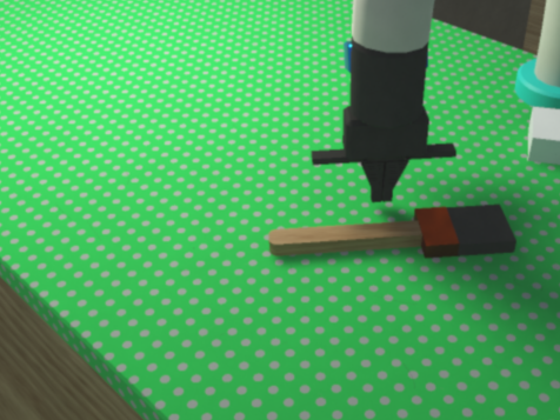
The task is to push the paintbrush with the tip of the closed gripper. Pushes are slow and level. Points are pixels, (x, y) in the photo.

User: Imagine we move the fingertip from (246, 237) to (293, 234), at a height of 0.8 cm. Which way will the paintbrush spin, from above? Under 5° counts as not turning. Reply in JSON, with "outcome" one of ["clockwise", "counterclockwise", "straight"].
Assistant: {"outcome": "straight"}
